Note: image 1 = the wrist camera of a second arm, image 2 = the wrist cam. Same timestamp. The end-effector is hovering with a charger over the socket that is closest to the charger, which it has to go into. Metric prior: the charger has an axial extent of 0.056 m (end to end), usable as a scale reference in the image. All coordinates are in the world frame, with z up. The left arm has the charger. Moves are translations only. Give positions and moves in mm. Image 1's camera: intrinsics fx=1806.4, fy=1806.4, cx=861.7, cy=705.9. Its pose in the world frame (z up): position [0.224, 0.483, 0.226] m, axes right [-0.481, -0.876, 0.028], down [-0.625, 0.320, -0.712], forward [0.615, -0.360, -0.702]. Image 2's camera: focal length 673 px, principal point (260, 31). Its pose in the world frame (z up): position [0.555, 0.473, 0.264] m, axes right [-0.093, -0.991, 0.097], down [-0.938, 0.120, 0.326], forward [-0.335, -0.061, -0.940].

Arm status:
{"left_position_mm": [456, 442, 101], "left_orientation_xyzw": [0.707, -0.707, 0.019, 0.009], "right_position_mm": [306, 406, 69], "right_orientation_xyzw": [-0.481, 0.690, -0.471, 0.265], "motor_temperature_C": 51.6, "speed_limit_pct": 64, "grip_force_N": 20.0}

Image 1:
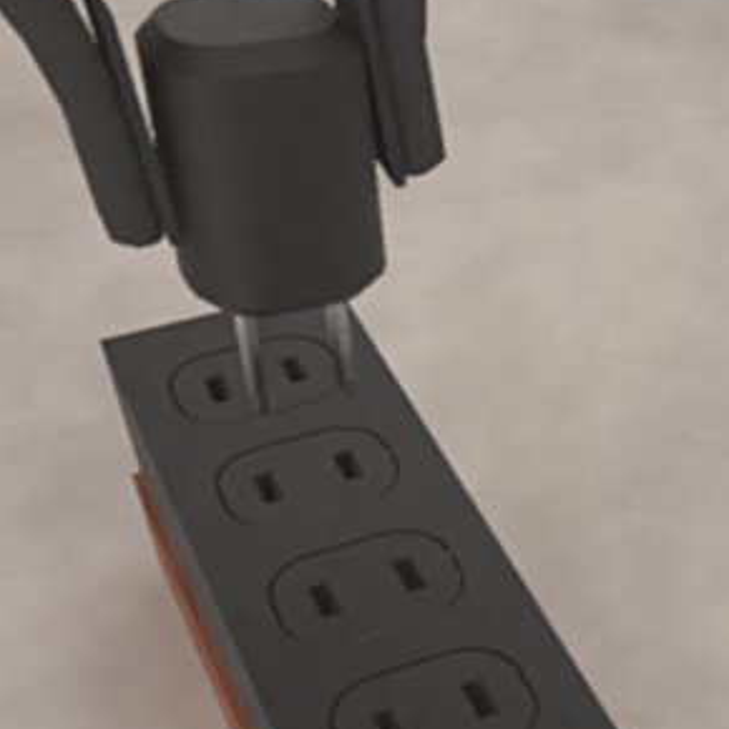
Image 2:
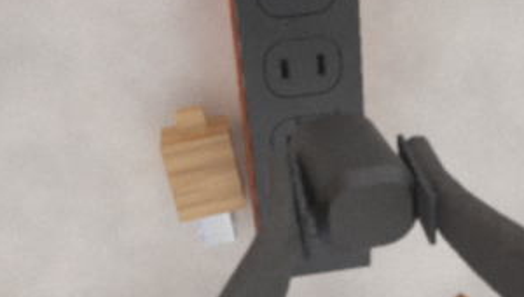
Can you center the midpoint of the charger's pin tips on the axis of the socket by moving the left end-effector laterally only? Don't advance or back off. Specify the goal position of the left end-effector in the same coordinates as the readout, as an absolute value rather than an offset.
[466, 442, 101]
